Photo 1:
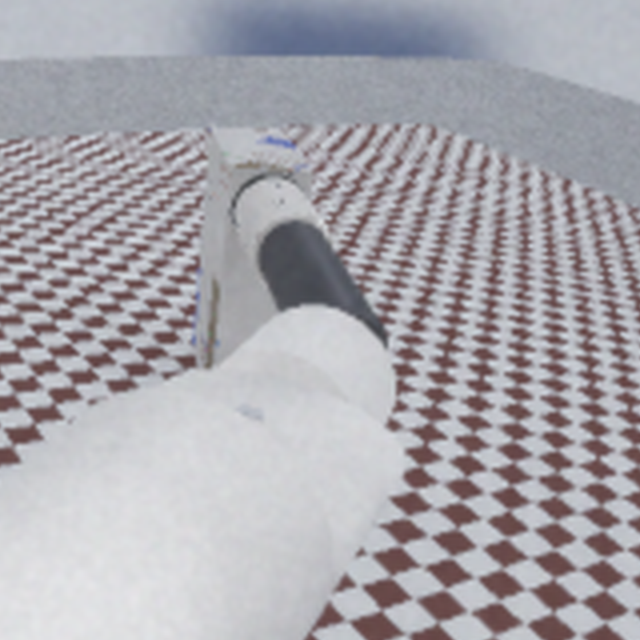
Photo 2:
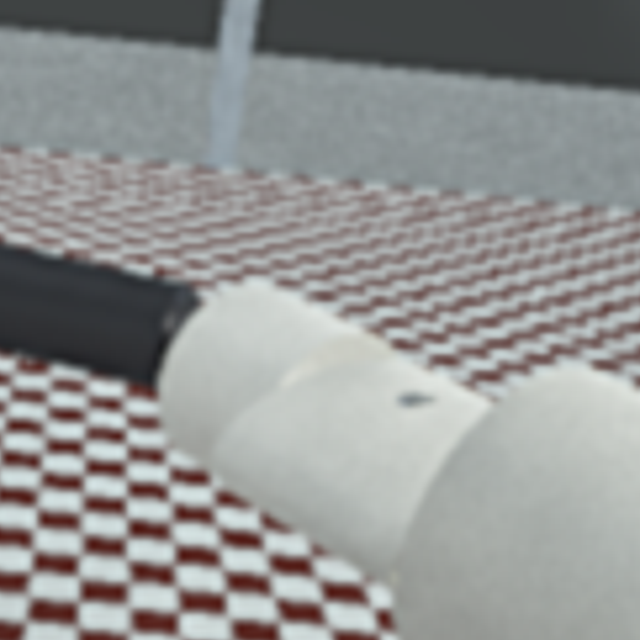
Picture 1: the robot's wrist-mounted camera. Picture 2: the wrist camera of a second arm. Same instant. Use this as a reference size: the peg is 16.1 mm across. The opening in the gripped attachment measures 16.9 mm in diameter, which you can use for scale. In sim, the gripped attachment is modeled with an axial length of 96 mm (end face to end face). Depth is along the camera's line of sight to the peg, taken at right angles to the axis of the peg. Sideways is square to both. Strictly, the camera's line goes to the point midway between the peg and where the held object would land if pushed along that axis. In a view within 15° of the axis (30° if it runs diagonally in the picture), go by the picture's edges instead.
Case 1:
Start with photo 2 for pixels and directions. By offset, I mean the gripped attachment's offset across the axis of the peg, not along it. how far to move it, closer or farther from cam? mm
farther, 5 mm

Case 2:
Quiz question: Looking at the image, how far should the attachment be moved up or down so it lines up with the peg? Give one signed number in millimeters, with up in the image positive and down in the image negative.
+3 mm

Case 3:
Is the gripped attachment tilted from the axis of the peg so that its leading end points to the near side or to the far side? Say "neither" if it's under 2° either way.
far side
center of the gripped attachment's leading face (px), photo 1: (321, 379)
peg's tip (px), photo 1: (345, 351)
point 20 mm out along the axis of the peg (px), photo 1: (374, 407)
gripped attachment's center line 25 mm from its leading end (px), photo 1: (263, 446)
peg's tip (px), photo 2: (184, 339)
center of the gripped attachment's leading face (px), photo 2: (230, 373)
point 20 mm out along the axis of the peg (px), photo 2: (321, 370)
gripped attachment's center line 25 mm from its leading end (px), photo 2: (361, 444)
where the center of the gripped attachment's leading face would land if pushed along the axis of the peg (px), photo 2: (169, 359)
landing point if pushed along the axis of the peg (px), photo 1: (310, 355)
